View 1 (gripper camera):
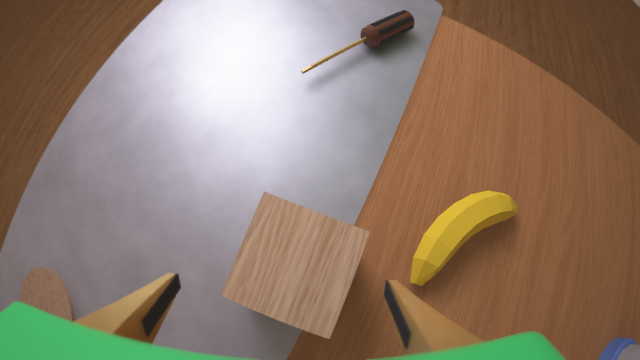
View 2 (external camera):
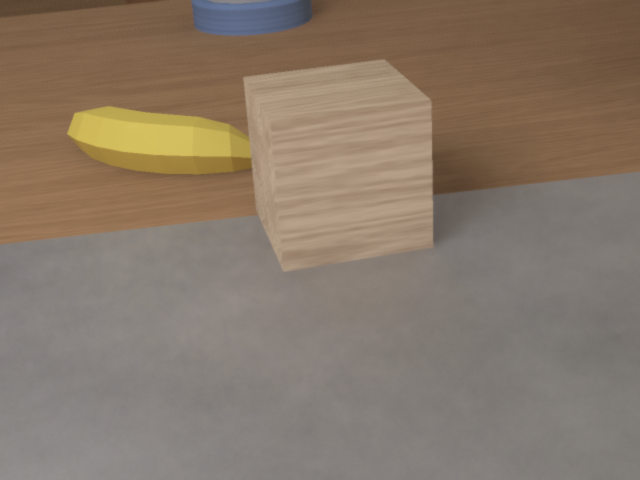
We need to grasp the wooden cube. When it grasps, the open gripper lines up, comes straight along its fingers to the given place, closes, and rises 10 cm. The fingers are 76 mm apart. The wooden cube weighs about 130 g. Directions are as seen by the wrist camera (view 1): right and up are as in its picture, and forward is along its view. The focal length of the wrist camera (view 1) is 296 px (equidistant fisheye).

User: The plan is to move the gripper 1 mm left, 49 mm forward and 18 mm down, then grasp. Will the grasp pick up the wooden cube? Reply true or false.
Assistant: true

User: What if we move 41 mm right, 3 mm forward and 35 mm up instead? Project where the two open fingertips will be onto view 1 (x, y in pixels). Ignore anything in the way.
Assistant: (285, 189) and (484, 191)

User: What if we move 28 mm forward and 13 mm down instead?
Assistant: (208, 287) and (370, 291)
